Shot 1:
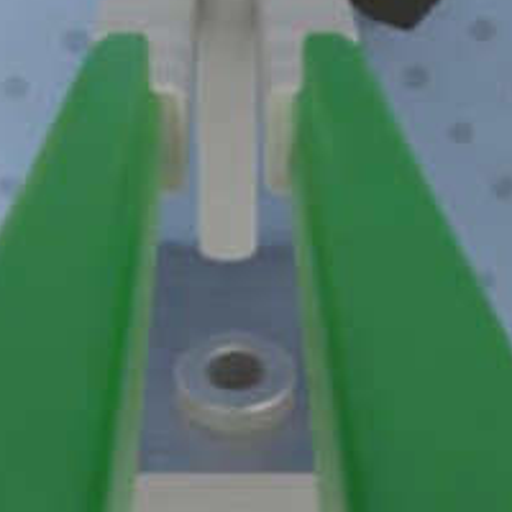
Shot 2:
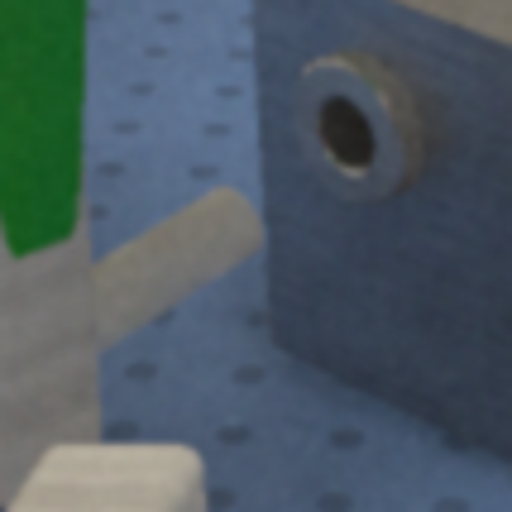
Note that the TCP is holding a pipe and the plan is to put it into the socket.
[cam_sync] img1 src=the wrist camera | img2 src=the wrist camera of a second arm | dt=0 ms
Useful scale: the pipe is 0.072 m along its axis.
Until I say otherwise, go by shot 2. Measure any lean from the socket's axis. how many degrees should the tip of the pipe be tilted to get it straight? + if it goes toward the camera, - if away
-3°

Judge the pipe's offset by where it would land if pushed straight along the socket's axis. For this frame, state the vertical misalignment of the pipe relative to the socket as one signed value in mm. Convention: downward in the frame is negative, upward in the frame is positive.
-3 mm

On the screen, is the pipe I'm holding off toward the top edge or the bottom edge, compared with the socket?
bottom

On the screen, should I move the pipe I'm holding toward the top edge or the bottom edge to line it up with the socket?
top

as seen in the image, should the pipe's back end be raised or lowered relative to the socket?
it should be raised.

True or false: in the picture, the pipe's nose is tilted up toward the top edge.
True

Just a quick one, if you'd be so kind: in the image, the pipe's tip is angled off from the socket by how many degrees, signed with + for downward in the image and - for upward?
-5°

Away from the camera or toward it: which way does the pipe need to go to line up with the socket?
toward

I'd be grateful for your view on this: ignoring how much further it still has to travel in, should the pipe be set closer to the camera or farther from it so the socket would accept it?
closer

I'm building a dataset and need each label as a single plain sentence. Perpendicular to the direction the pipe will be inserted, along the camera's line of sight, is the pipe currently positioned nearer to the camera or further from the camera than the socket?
It is positioned further from the camera.
